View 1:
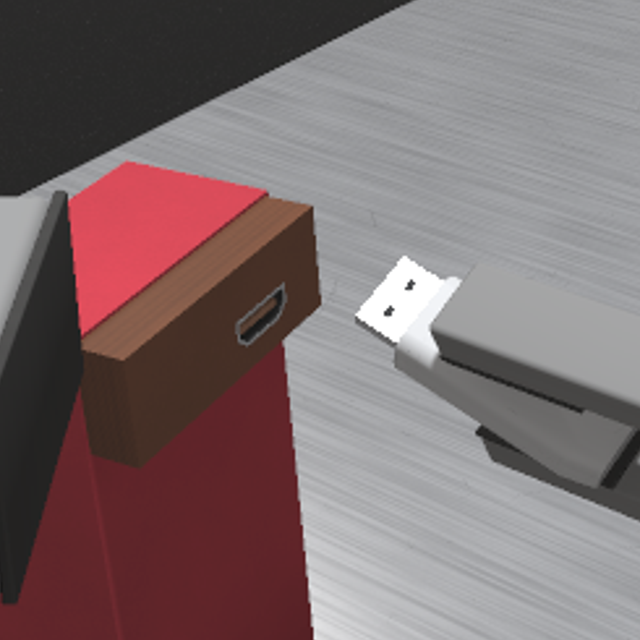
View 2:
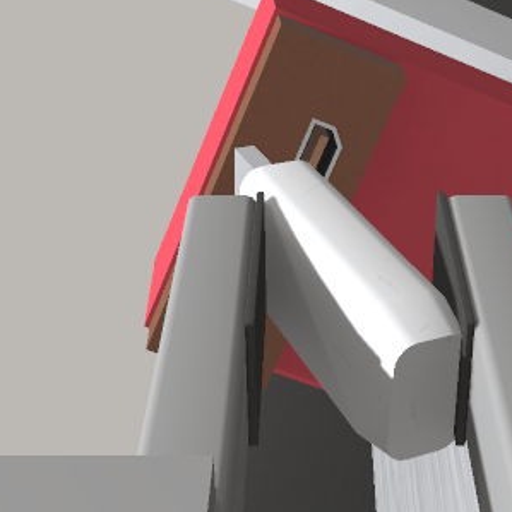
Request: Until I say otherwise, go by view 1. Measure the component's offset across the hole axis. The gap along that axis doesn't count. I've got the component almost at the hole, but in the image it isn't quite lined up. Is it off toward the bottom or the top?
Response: top
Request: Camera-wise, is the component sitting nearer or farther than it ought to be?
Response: nearer
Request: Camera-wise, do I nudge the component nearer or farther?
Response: farther
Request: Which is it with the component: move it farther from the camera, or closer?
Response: Move it farther from the camera, 6 mm.
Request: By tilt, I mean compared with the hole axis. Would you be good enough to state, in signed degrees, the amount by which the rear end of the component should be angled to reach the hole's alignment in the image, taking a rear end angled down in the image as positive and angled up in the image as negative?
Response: -19°
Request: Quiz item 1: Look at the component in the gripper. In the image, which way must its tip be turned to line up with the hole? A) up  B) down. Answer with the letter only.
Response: B
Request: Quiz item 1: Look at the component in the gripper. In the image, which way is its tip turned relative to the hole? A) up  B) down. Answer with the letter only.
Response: A
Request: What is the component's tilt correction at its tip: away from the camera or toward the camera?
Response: The tip needs 13° away from the camera.
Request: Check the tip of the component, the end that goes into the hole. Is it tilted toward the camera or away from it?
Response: Toward the camera
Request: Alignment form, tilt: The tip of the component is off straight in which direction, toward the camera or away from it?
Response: The tip is off straight by 13° toward the camera.
